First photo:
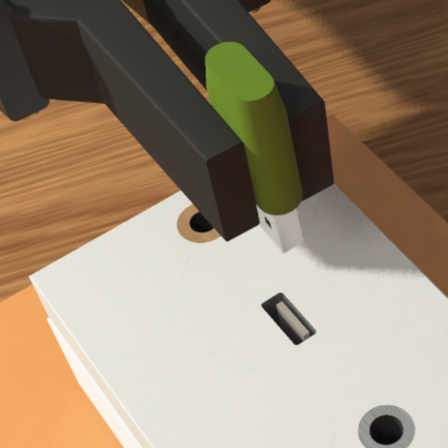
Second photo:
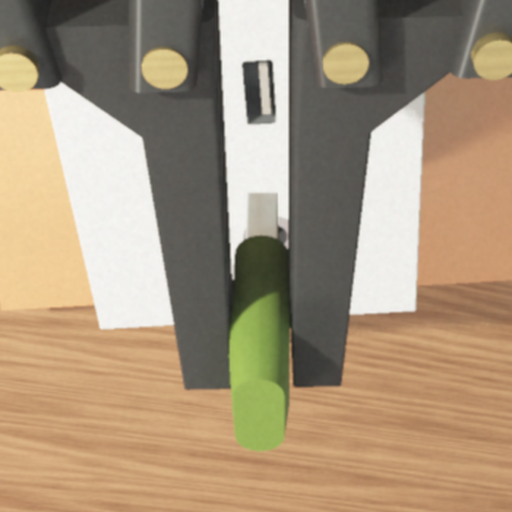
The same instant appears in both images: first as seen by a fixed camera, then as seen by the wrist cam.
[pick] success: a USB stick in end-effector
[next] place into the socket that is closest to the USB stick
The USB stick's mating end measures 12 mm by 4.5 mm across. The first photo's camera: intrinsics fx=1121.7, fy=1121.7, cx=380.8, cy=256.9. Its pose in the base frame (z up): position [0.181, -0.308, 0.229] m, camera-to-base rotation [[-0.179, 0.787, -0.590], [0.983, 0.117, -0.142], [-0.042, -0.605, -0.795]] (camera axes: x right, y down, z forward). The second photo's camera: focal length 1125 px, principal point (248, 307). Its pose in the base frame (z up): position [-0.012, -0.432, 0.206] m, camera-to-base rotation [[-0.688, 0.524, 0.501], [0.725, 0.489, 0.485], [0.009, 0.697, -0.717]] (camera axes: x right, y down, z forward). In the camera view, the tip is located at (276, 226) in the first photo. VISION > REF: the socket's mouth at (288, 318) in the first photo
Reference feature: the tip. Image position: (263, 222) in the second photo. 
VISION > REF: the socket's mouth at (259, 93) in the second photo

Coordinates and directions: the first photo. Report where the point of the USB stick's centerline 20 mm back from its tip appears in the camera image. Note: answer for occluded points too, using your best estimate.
(258, 150)
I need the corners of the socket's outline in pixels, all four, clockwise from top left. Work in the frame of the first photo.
(259, 304), (281, 291), (317, 332), (295, 346)
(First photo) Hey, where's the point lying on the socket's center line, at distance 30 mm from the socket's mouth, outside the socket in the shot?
(270, 222)
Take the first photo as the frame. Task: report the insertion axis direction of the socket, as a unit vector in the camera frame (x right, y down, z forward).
[0.04, 0.61, 0.79]
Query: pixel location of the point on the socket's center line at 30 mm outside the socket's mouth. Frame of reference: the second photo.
(262, 206)
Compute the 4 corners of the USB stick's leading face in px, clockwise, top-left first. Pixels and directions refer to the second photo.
(247, 191), (278, 190), (278, 252), (249, 252)
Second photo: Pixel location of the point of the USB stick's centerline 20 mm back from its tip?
(261, 316)
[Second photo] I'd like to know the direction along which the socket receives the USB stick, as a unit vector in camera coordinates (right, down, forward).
[-0.01, -0.70, 0.72]
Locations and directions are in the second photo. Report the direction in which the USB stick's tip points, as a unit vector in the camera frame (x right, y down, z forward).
[0.02, -0.70, 0.72]
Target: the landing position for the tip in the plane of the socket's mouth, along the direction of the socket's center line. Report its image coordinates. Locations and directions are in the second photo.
(260, 104)
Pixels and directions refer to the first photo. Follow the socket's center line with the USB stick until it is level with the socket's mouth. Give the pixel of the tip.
(294, 325)
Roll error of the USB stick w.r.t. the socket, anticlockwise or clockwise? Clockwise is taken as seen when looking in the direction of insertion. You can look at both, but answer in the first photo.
Clockwise
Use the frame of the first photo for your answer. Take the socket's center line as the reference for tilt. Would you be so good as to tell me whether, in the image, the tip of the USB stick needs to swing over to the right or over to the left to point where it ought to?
It needs to swing 2° over to the left.
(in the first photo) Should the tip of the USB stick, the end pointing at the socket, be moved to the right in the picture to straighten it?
No
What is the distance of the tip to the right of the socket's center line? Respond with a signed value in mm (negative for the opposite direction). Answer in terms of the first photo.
0.9
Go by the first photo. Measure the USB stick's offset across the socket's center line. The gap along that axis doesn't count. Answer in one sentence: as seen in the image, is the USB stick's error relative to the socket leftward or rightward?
Its error is rightward.
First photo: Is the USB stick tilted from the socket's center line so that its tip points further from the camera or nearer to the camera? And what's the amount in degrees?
1° further
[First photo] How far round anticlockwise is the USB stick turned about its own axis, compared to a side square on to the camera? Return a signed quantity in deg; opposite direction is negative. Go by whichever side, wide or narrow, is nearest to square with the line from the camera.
21
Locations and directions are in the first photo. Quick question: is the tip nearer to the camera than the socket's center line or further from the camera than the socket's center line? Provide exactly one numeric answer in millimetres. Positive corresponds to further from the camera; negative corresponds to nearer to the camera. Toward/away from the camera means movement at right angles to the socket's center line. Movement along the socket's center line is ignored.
-2.0
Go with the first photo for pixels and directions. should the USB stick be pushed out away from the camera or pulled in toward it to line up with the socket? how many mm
pushed out away from the camera, 2.0 mm
